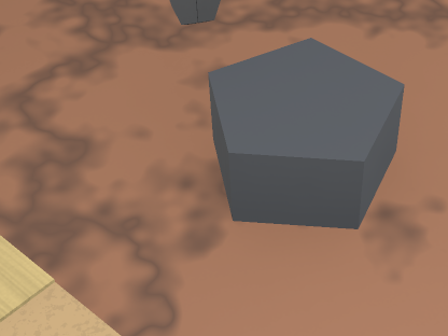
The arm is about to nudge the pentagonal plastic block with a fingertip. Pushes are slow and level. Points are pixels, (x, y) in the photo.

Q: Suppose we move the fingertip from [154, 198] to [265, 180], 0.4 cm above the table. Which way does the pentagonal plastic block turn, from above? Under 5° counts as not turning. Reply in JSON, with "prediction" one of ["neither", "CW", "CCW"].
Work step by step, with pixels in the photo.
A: In the photo, it goes mostly right.
The center of mass is at [302, 133]. Projected to the push's height, it's at [302, 154].
The push's line passes below the center of mass.
Pushing right, below the center of mass, turns it counterclockwise.
Answer: {"prediction": "CCW"}
